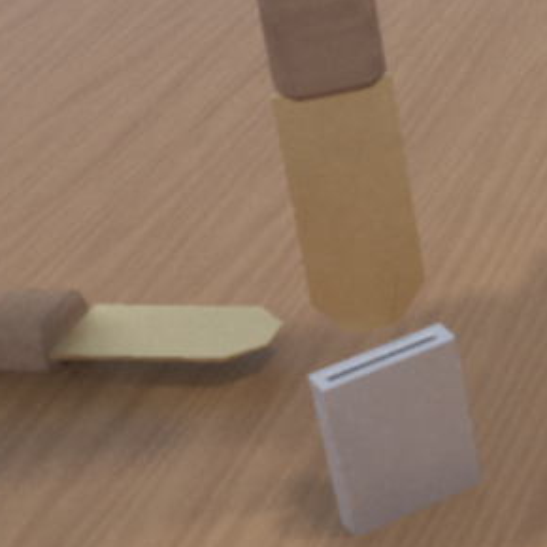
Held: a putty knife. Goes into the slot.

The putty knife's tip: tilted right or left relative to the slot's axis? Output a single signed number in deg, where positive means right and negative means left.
-1

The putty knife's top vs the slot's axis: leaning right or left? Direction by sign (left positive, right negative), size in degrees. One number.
-1

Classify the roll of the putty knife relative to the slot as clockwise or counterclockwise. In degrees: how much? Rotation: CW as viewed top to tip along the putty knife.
15 degrees clockwise

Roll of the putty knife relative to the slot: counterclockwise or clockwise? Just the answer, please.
clockwise

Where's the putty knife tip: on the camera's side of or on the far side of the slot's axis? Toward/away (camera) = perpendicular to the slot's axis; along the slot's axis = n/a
far side

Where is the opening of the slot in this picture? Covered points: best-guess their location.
(382, 356)

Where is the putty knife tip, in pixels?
(375, 328)

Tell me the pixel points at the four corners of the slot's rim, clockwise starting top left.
(324, 376), (433, 332), (438, 337), (329, 380)

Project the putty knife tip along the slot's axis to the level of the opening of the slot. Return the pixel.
(380, 352)
